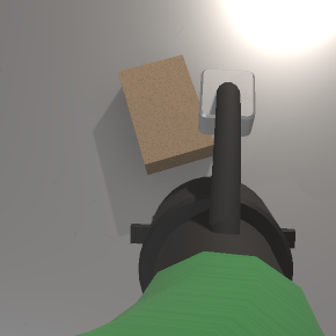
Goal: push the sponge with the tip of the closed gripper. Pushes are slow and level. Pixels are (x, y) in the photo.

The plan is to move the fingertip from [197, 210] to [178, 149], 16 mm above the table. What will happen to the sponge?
It slides along with almost no turn.
